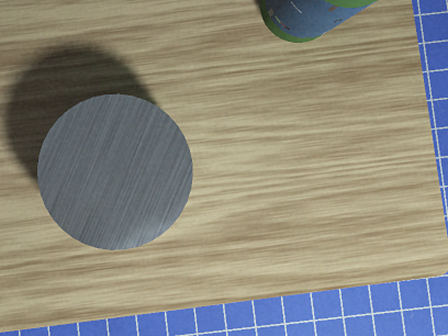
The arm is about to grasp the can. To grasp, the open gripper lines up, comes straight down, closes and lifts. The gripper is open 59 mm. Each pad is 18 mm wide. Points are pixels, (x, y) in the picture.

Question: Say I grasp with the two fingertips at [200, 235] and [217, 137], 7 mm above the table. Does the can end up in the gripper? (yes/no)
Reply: no
